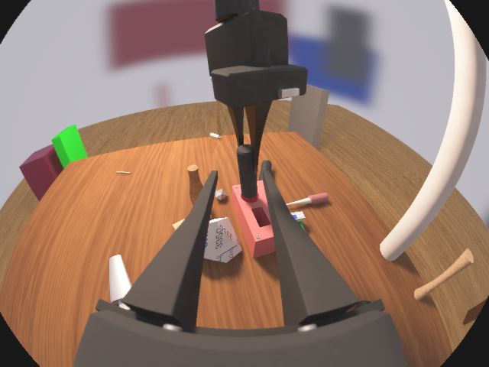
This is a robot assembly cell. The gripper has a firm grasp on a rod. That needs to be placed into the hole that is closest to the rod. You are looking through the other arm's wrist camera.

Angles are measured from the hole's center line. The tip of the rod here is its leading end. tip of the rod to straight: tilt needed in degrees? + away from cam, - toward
-5°
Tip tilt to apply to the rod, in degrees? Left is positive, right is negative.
+5°
